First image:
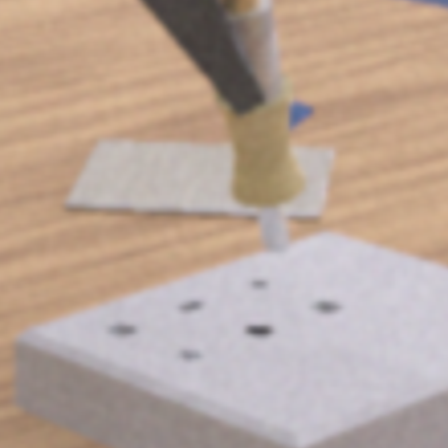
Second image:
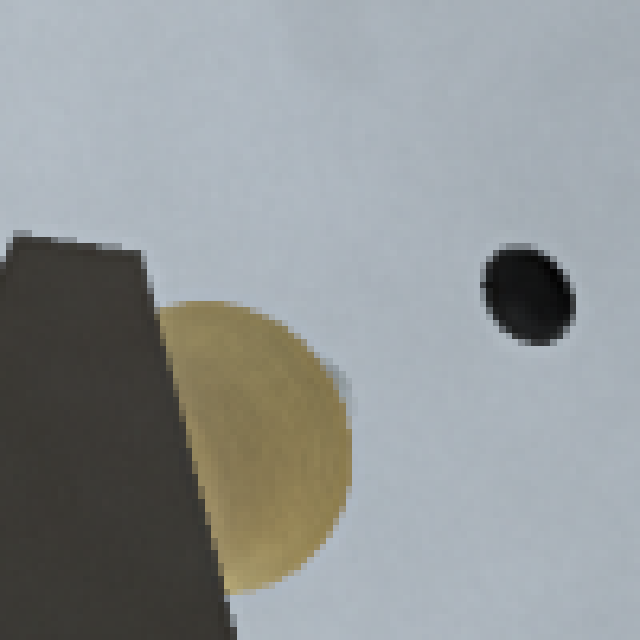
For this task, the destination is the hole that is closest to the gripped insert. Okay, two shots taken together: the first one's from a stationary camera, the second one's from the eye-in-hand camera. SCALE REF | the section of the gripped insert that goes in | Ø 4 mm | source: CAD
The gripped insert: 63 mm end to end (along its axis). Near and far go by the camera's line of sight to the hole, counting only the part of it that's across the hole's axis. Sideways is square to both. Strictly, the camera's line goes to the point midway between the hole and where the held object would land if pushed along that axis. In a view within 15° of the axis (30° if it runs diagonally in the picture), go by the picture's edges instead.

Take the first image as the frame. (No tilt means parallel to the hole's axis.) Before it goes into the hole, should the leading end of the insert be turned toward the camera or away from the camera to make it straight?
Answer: toward

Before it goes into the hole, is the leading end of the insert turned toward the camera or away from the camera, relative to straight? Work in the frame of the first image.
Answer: away

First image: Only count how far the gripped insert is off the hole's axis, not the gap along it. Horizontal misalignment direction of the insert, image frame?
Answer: right

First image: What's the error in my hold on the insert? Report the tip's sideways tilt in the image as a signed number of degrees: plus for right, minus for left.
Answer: 8°
